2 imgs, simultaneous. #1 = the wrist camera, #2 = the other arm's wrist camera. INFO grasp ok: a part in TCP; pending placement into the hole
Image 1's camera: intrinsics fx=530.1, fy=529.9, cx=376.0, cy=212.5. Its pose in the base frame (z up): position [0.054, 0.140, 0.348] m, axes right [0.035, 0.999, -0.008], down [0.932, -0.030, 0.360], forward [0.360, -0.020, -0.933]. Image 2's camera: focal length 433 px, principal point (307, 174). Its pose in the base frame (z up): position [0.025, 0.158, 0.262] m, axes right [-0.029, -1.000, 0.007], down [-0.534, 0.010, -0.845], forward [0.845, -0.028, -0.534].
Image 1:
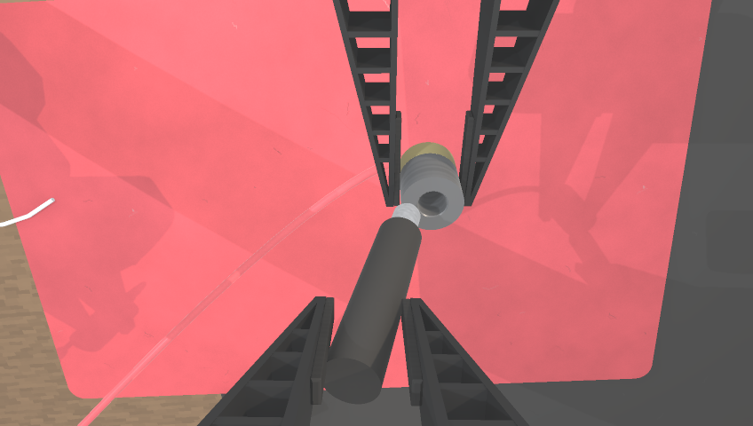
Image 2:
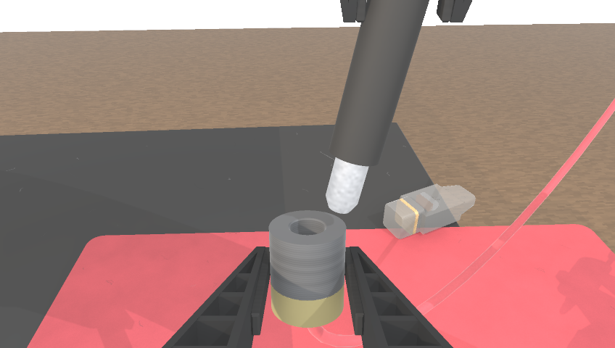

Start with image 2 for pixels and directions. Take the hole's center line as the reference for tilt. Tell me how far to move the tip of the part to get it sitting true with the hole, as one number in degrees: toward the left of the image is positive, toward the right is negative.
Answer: -13°
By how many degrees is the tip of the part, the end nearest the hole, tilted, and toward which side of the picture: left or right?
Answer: 13° to the left
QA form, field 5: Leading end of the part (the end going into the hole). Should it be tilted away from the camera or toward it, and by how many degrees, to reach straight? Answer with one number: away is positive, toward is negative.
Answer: -4°
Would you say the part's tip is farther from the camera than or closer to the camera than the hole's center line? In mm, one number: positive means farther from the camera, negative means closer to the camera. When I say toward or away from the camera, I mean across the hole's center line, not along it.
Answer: -1
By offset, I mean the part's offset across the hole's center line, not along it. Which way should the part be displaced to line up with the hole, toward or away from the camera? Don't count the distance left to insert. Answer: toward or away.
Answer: away
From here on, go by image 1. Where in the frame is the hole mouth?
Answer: (432, 204)
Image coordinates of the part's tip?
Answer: (408, 211)
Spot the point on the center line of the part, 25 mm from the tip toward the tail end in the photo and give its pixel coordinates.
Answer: (392, 256)
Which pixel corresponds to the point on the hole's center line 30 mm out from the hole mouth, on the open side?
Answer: (442, 264)
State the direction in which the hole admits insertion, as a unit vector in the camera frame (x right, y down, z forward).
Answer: [0.00, -0.56, 0.83]
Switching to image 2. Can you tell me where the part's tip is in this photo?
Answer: (339, 207)
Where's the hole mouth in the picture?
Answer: (307, 226)
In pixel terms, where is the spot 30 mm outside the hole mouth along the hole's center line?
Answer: (307, 111)
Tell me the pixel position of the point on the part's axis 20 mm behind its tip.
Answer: (359, 134)
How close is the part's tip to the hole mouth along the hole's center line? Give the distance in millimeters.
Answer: 6 mm
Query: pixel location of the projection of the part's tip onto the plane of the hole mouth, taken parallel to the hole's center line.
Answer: (338, 228)
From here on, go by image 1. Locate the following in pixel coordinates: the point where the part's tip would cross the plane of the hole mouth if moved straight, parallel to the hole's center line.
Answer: (407, 201)
